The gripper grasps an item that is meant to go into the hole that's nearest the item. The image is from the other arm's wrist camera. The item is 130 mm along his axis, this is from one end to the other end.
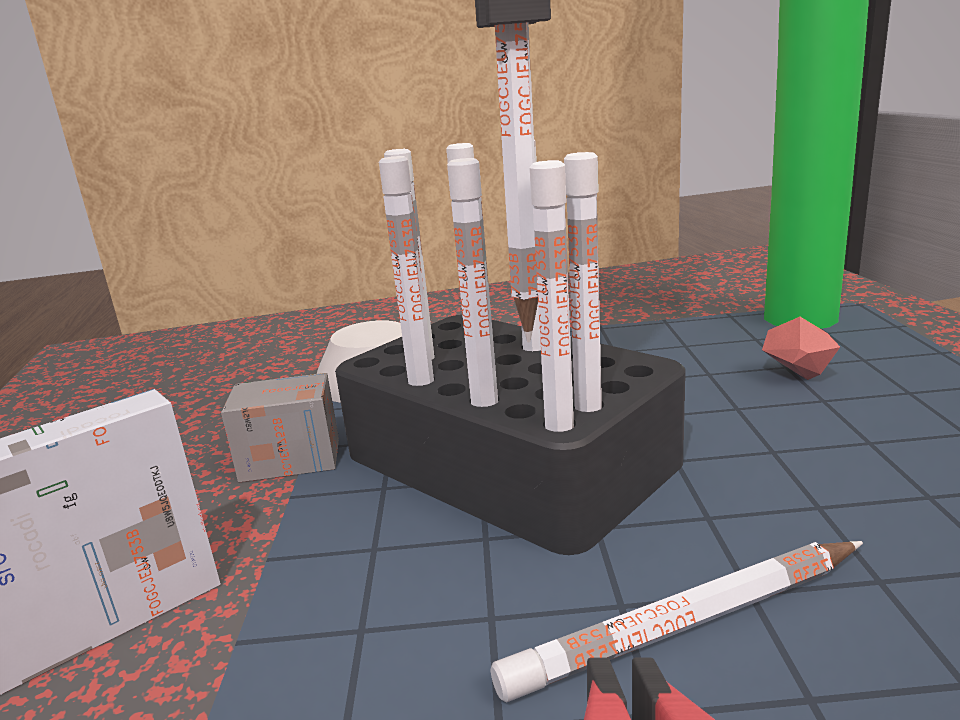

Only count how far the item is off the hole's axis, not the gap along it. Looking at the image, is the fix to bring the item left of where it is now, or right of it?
The fix is to bring it left.
